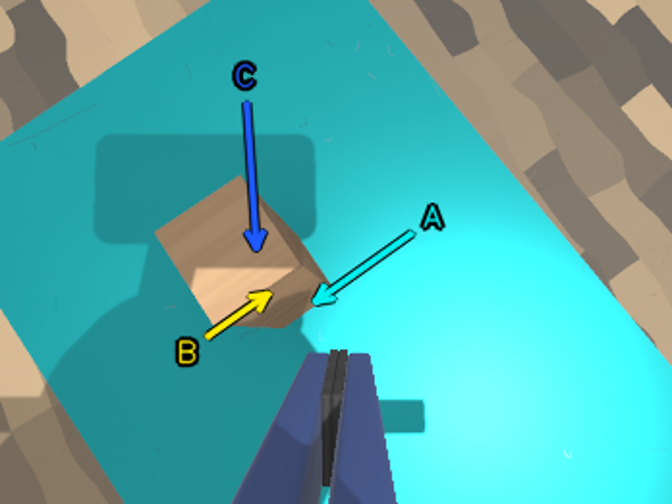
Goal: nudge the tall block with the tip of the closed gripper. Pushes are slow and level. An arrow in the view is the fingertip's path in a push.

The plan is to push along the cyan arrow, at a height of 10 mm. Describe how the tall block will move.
It slides, and turns clockwise by about 45° (seen from above).
